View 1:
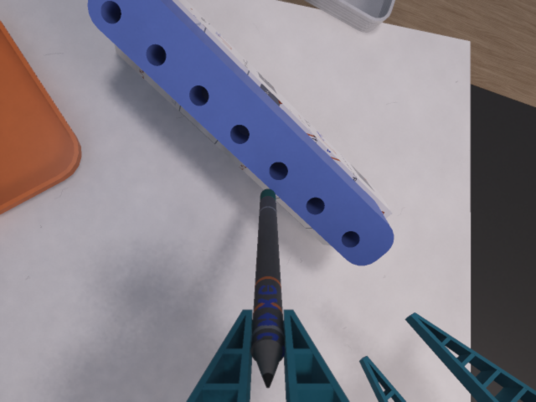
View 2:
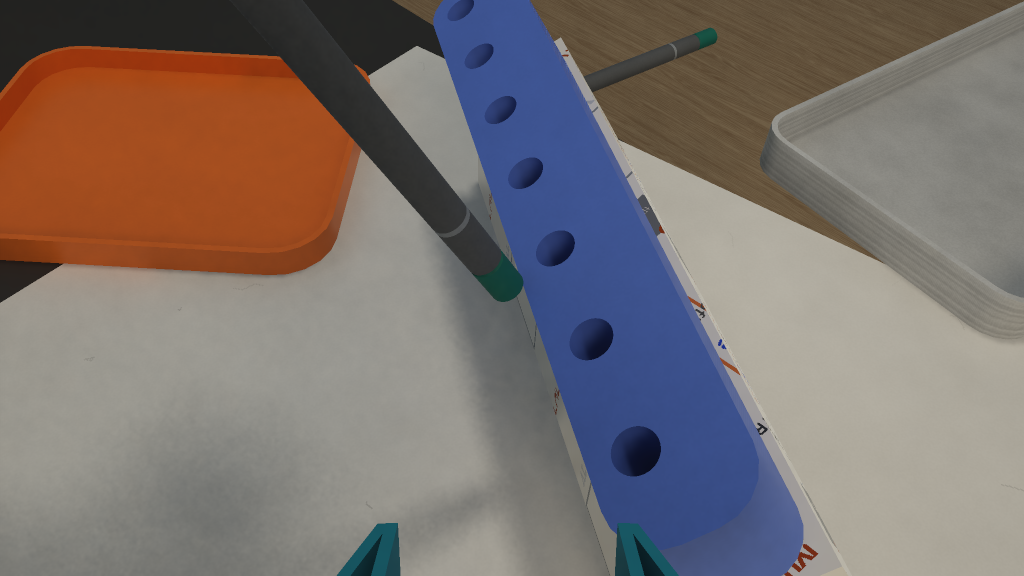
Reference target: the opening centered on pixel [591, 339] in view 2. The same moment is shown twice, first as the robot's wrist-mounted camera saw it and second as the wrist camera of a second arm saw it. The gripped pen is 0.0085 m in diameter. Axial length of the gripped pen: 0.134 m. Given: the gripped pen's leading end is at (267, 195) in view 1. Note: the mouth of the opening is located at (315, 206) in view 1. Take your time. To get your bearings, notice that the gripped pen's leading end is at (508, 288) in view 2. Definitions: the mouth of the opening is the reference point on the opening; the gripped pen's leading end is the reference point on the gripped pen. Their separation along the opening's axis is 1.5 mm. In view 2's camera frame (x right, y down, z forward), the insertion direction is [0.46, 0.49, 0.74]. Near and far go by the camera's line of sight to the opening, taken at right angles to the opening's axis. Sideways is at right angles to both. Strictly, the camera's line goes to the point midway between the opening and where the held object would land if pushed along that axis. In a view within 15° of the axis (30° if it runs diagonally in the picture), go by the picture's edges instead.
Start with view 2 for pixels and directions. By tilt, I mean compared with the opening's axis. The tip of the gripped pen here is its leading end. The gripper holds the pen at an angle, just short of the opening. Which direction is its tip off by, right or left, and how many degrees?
Left, 2 degrees
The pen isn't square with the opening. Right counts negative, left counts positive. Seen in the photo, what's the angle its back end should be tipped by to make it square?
2°
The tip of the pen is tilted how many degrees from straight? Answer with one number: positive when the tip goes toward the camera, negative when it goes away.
-4°
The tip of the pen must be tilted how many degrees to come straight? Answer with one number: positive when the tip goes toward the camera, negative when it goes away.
+4°
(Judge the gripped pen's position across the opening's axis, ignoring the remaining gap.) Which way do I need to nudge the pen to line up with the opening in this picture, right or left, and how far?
Right, 6 mm
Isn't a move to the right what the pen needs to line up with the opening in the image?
Yes
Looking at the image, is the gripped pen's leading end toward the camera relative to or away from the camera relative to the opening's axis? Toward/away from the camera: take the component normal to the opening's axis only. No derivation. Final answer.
Away
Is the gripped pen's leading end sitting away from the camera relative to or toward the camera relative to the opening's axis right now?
Away
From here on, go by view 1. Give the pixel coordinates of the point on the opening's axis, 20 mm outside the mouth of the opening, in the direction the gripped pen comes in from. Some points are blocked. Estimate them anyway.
(317, 219)
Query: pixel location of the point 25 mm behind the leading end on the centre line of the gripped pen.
(267, 211)
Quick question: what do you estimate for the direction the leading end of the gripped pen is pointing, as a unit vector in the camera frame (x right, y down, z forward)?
[0.00, -0.33, 0.95]
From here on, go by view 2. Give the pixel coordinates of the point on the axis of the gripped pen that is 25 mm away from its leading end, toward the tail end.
(460, 231)
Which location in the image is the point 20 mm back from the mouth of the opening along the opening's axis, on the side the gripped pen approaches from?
(551, 293)
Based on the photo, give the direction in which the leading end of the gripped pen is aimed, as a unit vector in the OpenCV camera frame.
[0.41, 0.48, 0.78]
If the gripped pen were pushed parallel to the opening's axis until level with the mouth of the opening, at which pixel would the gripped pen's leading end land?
(511, 291)
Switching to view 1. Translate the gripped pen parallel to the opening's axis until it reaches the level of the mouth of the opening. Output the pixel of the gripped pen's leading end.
(268, 194)
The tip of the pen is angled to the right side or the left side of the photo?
It is angled to the left side.
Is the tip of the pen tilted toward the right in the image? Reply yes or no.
no
